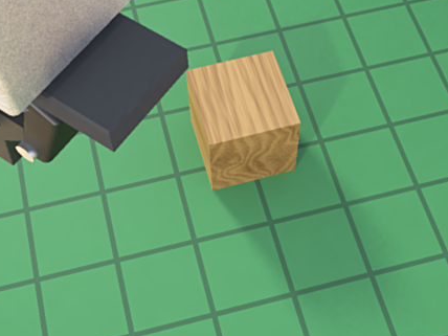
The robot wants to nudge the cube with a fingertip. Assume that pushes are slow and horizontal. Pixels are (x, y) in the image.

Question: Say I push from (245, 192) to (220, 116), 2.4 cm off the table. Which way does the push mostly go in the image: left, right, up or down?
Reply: up

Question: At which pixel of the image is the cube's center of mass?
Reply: (242, 121)

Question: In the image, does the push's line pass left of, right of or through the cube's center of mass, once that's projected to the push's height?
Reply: Left of it

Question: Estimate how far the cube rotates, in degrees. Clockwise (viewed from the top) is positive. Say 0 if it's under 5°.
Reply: 50
